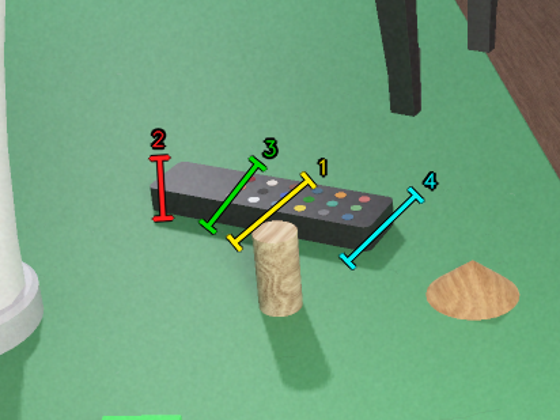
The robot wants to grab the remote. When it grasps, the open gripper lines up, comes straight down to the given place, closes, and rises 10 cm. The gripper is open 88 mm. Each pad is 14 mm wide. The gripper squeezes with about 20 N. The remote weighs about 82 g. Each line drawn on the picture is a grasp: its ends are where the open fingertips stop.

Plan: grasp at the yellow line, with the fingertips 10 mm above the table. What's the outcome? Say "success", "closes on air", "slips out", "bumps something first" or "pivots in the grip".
success
